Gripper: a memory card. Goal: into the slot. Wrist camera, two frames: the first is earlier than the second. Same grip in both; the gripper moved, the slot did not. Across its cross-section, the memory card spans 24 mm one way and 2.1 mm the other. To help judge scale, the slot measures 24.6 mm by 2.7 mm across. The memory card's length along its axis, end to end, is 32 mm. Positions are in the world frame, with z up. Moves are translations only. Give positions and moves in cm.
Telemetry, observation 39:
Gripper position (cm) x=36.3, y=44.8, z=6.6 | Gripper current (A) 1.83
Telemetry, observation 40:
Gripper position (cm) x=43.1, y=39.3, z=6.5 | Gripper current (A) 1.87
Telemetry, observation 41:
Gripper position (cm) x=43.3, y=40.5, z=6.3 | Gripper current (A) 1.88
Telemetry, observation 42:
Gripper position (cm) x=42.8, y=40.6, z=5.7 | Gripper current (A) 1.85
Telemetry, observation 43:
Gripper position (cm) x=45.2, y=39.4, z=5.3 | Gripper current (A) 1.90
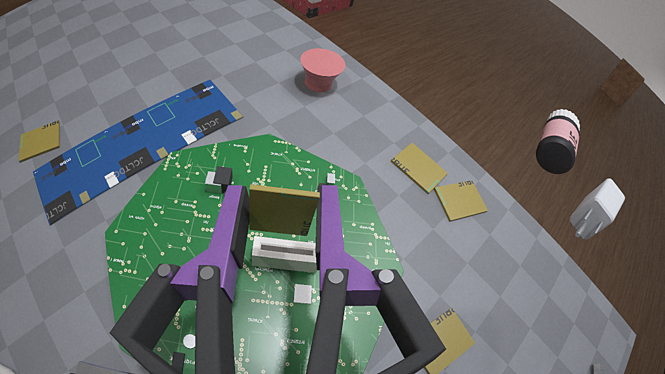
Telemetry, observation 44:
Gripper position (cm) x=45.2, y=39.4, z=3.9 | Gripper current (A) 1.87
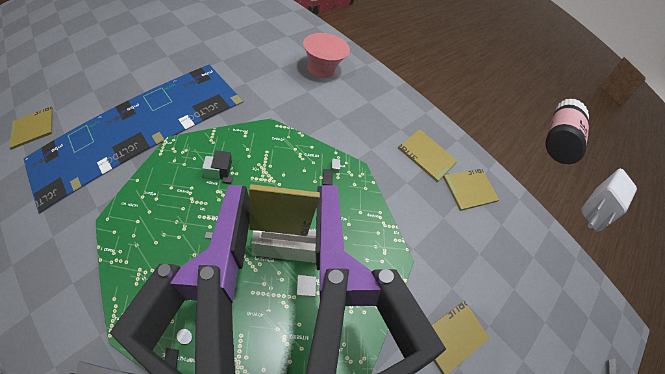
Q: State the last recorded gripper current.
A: 1.87 A
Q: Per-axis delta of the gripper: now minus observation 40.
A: x=2.1, y=0.1, z=-2.6
